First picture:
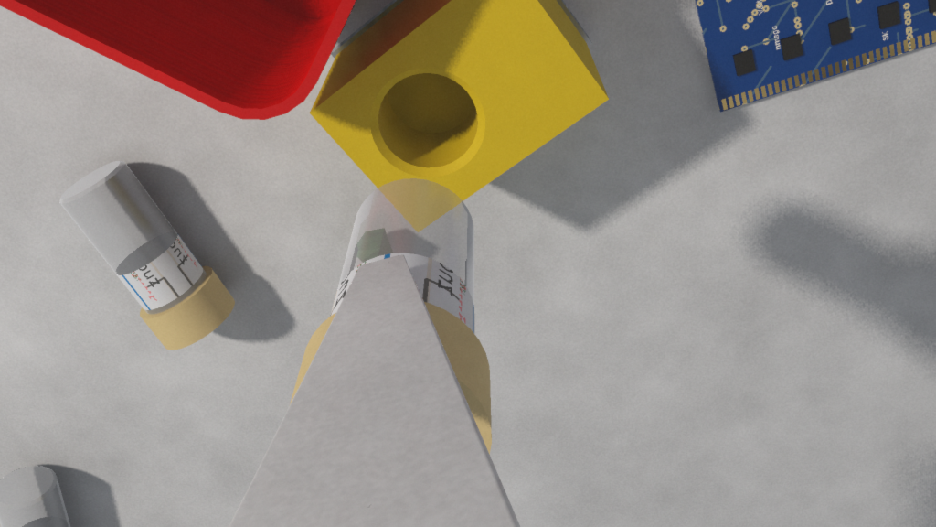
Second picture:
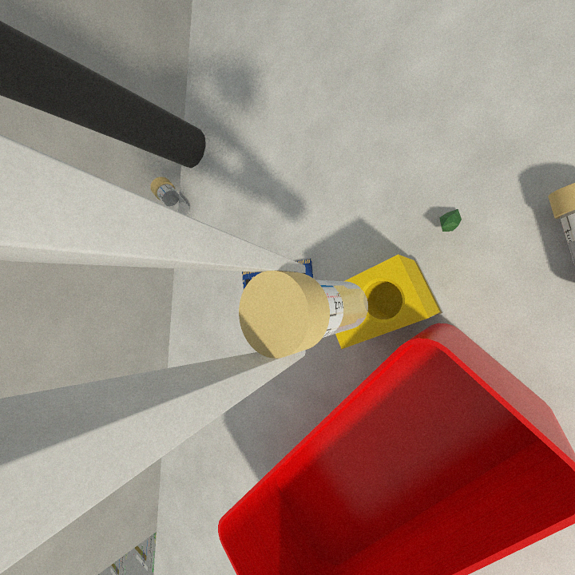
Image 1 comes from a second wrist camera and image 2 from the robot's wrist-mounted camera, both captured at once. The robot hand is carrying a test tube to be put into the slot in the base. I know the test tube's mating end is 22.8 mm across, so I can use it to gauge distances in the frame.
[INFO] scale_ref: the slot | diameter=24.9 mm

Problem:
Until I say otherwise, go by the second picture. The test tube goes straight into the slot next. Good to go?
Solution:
Yes. It's lined up and straight, so slide it straight in.
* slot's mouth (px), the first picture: (427, 124)
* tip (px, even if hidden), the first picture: (414, 230)
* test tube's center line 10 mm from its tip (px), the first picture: (411, 256)
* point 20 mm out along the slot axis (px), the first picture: (423, 156)
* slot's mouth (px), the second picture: (381, 300)
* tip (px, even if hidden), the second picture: (345, 305)
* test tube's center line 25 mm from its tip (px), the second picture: (321, 308)
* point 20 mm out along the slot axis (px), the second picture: (371, 301)
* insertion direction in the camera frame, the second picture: [0.56, 0.00, 0.83]
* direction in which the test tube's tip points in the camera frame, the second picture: [0.56, 0.00, 0.83]
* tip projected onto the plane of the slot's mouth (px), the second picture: (381, 300)
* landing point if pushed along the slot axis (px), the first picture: (428, 122)
